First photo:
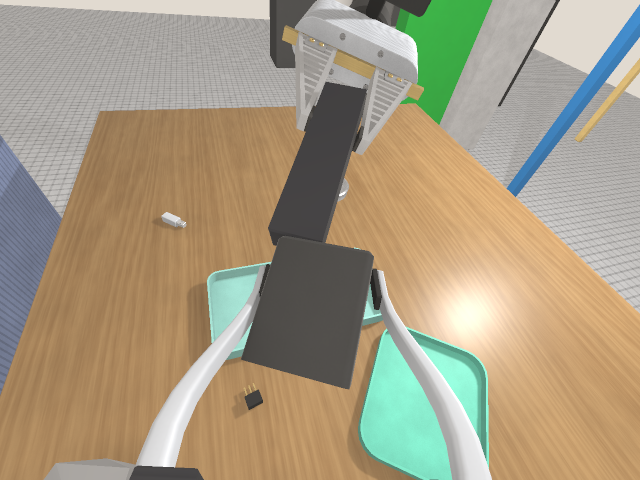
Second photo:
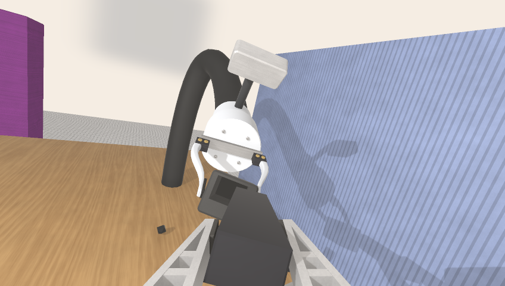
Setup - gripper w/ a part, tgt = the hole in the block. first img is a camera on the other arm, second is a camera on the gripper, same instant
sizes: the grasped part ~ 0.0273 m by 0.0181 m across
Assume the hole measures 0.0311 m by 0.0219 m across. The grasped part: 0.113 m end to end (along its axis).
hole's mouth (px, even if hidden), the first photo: (329, 253)
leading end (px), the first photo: (295, 244)
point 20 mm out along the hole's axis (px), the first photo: (338, 217)
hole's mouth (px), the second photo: (229, 193)
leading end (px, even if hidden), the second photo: (248, 200)
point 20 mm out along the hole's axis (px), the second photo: (228, 195)
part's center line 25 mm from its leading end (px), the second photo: (248, 207)
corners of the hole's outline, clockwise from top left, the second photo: (218, 175), (250, 187), (241, 211), (208, 198)
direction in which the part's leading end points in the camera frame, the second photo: [-0.01, 0.07, 1.00]
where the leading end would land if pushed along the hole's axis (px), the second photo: (248, 200)
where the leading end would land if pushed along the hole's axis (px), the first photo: (294, 246)
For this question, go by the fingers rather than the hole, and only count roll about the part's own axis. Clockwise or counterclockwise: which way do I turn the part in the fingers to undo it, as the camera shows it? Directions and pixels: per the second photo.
counterclockwise
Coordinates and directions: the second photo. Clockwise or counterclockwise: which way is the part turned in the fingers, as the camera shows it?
clockwise
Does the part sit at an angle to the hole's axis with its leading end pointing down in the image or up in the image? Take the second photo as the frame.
up
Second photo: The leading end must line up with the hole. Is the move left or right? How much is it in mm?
16.9 mm left
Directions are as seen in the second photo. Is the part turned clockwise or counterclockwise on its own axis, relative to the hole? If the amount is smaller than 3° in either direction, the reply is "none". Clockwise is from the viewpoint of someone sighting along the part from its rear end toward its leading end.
counterclockwise
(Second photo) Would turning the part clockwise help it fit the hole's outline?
Yes.
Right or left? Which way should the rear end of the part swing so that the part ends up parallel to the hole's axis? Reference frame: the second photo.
right
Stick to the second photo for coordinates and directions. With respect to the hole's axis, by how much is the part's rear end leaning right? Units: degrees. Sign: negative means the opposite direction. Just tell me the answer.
-3
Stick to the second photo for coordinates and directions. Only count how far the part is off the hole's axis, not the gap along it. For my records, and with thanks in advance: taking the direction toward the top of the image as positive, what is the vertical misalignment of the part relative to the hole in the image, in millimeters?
-6.4 mm
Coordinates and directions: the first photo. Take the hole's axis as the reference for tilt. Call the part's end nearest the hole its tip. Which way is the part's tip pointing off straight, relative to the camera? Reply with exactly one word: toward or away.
toward
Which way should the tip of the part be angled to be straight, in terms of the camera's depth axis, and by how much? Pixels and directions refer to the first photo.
Away from the camera, 5°
